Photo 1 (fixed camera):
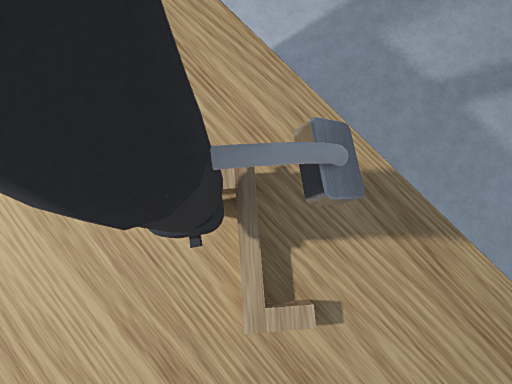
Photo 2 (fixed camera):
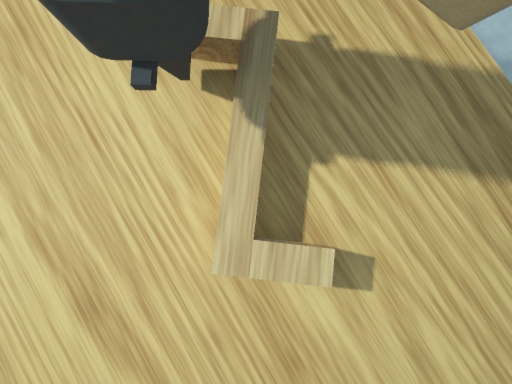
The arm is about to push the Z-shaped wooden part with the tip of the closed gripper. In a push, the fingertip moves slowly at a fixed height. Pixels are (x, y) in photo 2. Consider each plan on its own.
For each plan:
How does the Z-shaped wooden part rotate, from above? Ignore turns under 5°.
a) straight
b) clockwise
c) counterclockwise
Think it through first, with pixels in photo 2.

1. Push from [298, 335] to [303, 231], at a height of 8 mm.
Center of mass: [247, 142]
Looking along the push, its line passes 40 mm right of the center of mass.
Pushing on the right turns it counterclockwise.
Answer: c

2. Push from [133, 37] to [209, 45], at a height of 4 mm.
Center of mass: [247, 142]
Looking along the push, its line passes 70 mm left of the center of mass.
Pushing on the left turns it clockwise.
Answer: b
